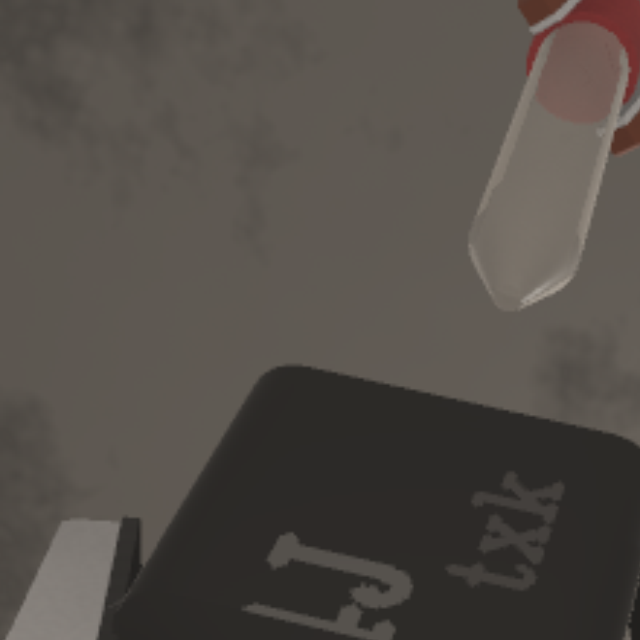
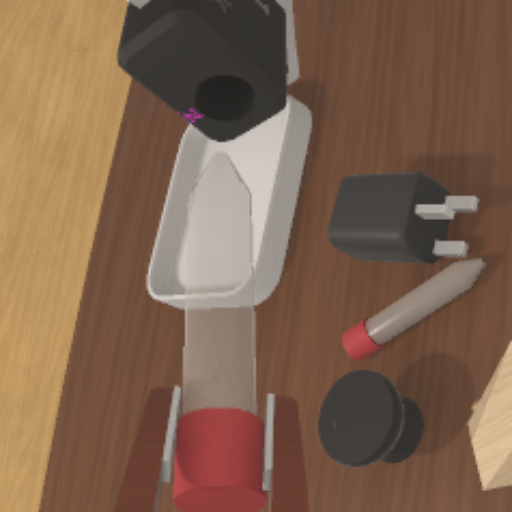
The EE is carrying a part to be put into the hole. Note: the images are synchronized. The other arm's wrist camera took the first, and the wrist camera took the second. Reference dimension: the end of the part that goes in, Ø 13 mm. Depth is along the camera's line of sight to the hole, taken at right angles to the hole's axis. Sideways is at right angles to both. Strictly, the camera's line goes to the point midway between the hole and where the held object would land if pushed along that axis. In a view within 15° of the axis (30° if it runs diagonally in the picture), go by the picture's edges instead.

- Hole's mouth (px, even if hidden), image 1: (387, 468)
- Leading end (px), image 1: (508, 298)
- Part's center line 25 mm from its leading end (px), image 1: (541, 195)
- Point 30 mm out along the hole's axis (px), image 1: (454, 322)
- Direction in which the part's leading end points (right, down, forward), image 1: [-0.18, 0.66, -0.73]
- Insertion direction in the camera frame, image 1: [-0.22, 0.64, -0.74]
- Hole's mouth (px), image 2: (225, 98)
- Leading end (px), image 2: (220, 156)
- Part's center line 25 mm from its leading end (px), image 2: (220, 249)
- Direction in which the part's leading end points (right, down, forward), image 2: [-0.02, -0.84, 0.54]
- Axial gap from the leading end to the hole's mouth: 27.8 mm
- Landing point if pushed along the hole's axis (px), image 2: (225, 73)
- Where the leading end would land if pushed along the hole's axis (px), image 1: (450, 434)
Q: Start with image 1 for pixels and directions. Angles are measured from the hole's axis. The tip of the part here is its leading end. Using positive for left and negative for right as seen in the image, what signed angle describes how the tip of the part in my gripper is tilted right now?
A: -3°
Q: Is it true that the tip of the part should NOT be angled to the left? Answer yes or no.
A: no
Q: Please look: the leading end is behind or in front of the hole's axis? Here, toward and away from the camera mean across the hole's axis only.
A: In front
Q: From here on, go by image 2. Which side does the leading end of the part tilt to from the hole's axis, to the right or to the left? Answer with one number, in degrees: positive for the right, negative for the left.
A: -2
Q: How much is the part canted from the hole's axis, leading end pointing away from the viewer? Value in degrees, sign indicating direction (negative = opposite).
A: -1
